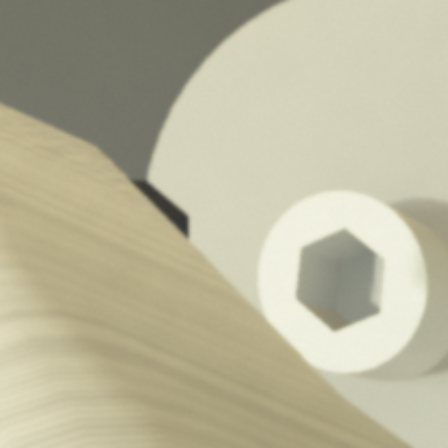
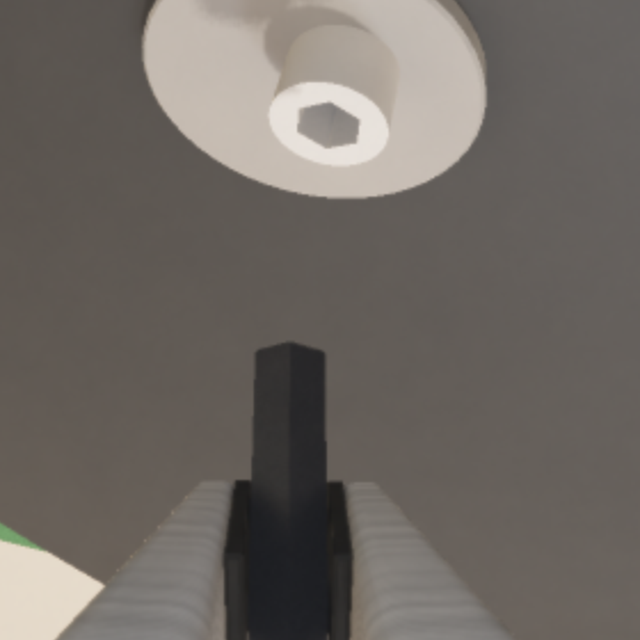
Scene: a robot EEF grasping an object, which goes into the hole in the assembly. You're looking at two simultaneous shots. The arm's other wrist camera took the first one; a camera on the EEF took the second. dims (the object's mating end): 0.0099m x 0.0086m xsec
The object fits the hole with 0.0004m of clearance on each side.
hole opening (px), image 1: [339, 279]
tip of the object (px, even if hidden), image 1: [148, 241]
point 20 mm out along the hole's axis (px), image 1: [261, 251]
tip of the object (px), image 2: [290, 357]
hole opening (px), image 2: [328, 125]
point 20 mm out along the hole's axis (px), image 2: [300, 232]
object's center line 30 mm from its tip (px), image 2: [288, 594]
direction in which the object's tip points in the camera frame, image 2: [0.00, -0.85, 0.52]
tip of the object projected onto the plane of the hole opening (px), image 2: [345, 131]
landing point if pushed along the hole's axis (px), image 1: [321, 297]

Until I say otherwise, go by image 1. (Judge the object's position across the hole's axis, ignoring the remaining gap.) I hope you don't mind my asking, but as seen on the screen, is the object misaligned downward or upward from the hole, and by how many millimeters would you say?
Downward, 2 mm

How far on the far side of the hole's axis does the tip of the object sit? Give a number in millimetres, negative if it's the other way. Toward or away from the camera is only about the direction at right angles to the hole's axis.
1

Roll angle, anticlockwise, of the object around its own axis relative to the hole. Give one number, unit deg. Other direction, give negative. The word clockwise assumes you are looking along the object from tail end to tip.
1

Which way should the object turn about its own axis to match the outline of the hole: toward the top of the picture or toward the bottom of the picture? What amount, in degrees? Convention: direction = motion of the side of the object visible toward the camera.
down, 1°

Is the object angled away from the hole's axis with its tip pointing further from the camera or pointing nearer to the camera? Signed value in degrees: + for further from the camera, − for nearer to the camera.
-3

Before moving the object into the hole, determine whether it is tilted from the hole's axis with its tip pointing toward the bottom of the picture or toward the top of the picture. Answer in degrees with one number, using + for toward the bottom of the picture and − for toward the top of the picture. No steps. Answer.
-12

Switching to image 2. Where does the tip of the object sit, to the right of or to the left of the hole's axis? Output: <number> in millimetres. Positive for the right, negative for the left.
3

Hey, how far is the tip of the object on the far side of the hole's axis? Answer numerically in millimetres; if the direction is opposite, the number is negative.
0
